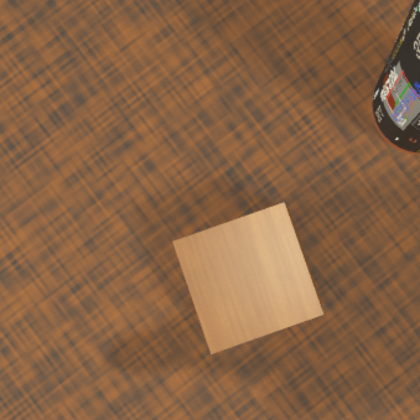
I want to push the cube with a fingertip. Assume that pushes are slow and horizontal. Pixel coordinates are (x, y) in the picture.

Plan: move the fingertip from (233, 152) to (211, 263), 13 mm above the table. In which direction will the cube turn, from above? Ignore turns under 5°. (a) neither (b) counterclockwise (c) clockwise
b
